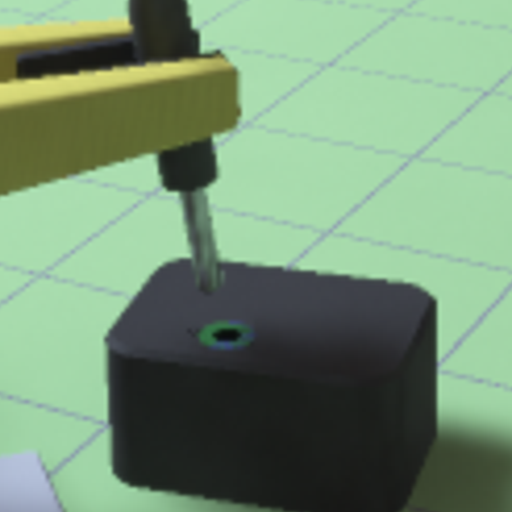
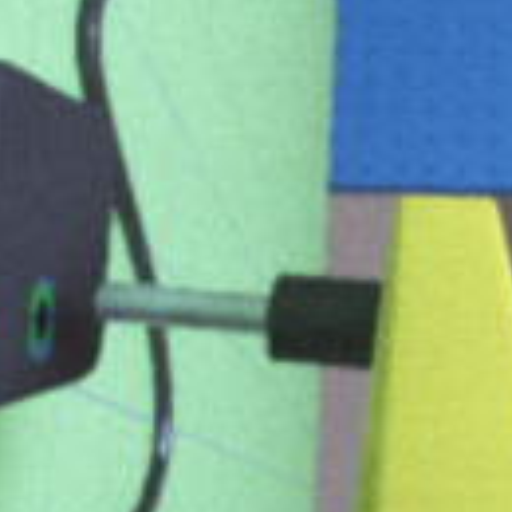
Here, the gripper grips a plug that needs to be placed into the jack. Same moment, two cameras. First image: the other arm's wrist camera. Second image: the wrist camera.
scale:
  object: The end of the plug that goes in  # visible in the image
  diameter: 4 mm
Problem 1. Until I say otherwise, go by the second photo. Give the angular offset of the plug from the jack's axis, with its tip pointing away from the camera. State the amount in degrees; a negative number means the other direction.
+7
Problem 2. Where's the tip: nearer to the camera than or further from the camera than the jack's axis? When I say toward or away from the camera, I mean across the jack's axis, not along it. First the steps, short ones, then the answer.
The second photo: tip at (98, 300), jack at (41, 320)
The first photo: tip at (210, 287), jack at (227, 335)
Let g be the gap along the axis, d the offset away from the second photo's camera, and s the offset downward in the second photo
s ≈ -2.0 mm
In the second photo it looks 5.2 mm out along the axis: 0.96 g + 0.29 d = 5.2
In the first photo it looks -2.2 mm across the axis (right is positive): 0.94 d - 0.35 s = -2.2
Solving: g = 6.3 mm, d = -3.1 mm
Answer: Nearer
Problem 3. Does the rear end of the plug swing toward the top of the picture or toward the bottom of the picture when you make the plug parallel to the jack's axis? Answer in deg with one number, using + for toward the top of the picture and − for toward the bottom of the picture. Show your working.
Tip at (98, 300)
20 mm back along its center line: (296, 318)
If it were straight, that would be at (301, 304)
The difference has a component of 14.3 px toward the bottom of the picture
At about 10.33 px/mm, that's 14.3 / 10.33 = 1.4 mm
Its rear end leans asin(1.4 / 20) = 4° that way, so its tip points toward the top of the picture
Answer: +4
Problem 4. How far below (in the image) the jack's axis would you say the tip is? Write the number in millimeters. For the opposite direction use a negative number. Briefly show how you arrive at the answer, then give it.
Tip at (98, 300), jack at (41, 320)
Gap along the axis ≈ 6.3 mm
Pushed straight in, it lands at (33, 299)
Its miss has a component of 20.2 px toward the top of the picture
Scale that way ≈ 10.18 px/mm
Offset = 20.2 / 10.18 = 2.0 mm
Answer: -2.0
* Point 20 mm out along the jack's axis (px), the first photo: (223, 211)
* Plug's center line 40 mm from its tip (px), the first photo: (163, 38)
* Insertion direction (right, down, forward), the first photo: [0.03, 0.94, 0.33]
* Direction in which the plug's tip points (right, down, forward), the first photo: [0.17, 0.92, 0.35]
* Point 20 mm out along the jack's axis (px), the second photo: (240, 323)
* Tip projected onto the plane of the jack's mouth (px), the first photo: (211, 326)
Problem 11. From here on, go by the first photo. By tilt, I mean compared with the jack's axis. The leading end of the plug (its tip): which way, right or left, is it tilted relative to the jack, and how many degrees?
Right, 8°
